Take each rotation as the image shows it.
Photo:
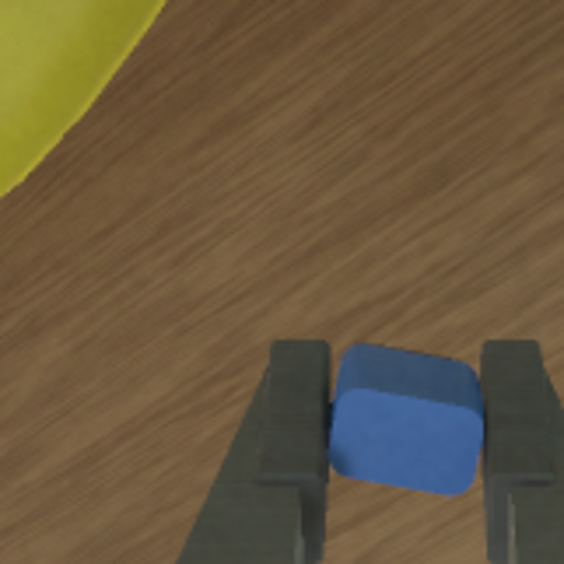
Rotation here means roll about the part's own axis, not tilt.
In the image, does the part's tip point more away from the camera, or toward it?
Away
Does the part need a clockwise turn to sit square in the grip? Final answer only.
No
